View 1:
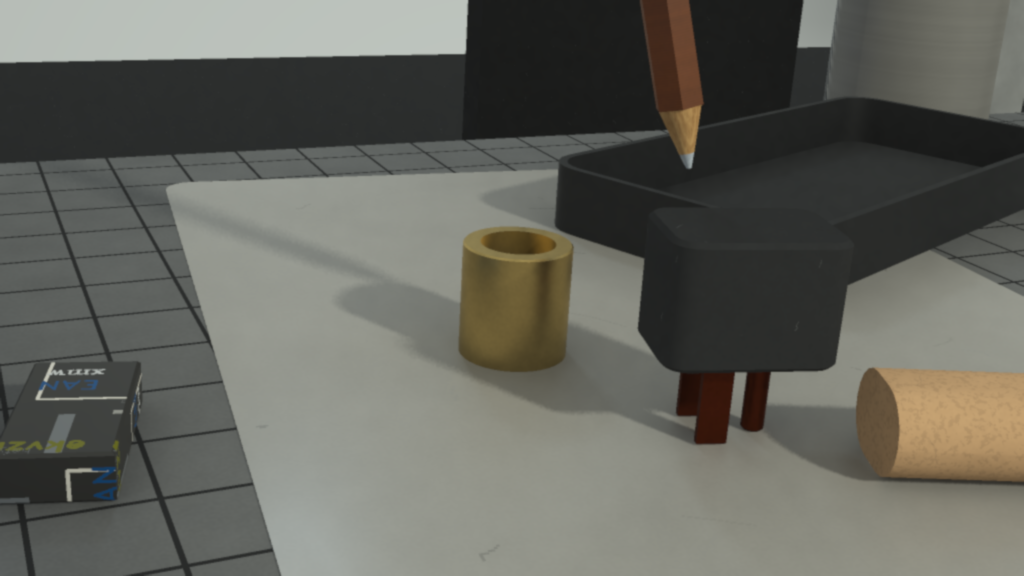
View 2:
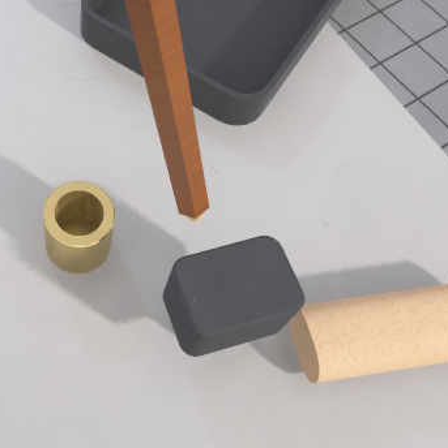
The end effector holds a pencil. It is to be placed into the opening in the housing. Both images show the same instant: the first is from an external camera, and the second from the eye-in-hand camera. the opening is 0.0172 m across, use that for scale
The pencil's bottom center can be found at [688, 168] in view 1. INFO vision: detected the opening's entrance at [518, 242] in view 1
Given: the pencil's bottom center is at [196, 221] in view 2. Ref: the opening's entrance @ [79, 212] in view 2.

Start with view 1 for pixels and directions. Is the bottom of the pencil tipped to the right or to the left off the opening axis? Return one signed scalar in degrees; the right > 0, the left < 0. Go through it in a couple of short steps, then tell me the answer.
Bottom at [688, 168]
30 mm back along its center line: [667, 21]
If it were straight, that would be at [704, 20]
The difference has a component of 36.8 px to the left
At about 5.08 px/mm, that's 36.8 / 5.08 = 7.2 mm
Its upper end leans asin(7.2 / 30) = 14° that way, so its bottom points to the right
So: 14
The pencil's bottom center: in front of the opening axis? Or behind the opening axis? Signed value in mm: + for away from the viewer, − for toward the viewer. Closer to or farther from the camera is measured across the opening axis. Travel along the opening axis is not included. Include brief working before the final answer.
View 1: bottom at [688, 168], opening at [518, 242]
View 2: bottom at [196, 221], opening at [79, 212]
Let g be the gap along the axis, d the offset away from view 1's camera, and s the offset to the right in view 1
s ≈ 35.1 mm
In view 1 it looks 17.4 mm out along the axis: 0.95 g + 0.3 d - 0.02 s = 17.4
In view 2 it looks -1.0 mm out along the axis: 0.42 g + 0.91 d + 0.06 s = -1.0
Solving: g = 23.6 mm, d = -14.3 mm
So: -14.3
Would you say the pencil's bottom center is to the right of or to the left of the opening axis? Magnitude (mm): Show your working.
Bottom at [688, 168], opening at [518, 242]
Gap along the axis ≈ 23.5 mm
Pushed straight in, it lands at [677, 275]
Its miss has a component of 161.0 px to the right
Scale that way ≈ 4.59 px/mm
Offset = 161.0 / 4.59 = 35.1 mm
So: Right, 35.1 mm
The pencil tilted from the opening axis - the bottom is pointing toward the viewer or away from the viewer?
Toward
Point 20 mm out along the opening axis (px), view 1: [523, 155]
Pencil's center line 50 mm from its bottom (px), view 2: [178, 137]
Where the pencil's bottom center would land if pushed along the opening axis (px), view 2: [184, 250]
